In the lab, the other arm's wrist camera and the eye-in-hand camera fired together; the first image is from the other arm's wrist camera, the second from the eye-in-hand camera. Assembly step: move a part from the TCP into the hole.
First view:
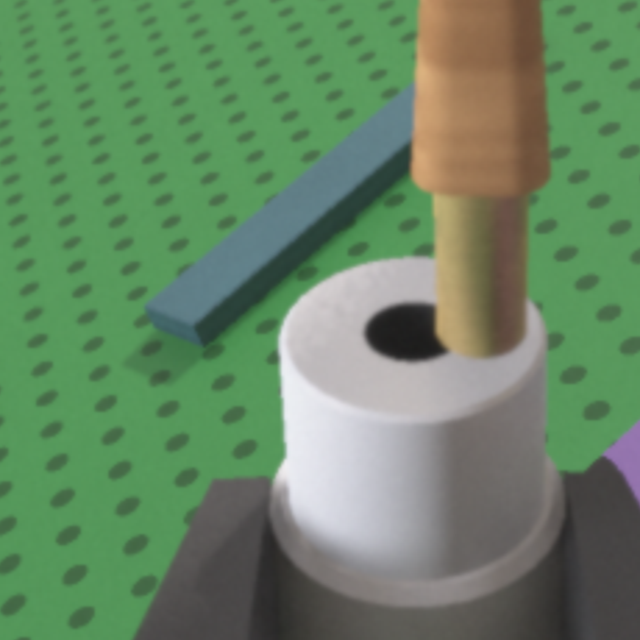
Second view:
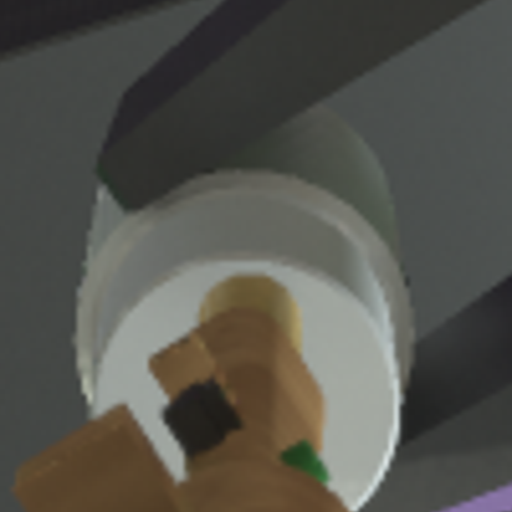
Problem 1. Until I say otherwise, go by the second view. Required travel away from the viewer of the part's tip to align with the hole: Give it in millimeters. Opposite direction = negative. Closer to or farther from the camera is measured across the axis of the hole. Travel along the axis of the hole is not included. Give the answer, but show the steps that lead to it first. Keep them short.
The second view: tip at (248, 322), hole at (244, 407)
The first view: tip at (482, 332), hole at (413, 331)
Let g be the gap along the axis, d the offset away from the second view's camera, and s the offset to the right in the second view
s ≈ 0.3 mm
In the second view it looks -4.9 mm out along the axis: 0.29 g + 0.96 d = -4.9
In the first view it looks -0.1 mm out along the axis: 0.8 g + 0.34 d - 0.49 s = -0.1
Solving: g = 2.6 mm, d = -5.9 mm
Final answer: 5.9
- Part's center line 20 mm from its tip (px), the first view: (480, 76)
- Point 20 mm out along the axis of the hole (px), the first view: (407, 84)
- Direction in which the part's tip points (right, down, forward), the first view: [0.02, 0.90, 0.44]
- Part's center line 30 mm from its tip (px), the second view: (249, 485)
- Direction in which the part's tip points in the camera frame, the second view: [0.01, -0.08, 1.00]
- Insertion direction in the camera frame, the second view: [0.01, -0.08, 1.00]
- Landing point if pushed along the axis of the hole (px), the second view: (248, 310)
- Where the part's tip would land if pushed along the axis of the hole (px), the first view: (482, 361)
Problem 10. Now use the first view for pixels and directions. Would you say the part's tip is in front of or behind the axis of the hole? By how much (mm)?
In front, 3.5 mm
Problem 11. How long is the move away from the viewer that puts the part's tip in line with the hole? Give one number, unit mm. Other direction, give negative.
3.5
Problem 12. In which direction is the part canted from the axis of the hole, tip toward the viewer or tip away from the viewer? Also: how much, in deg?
0°
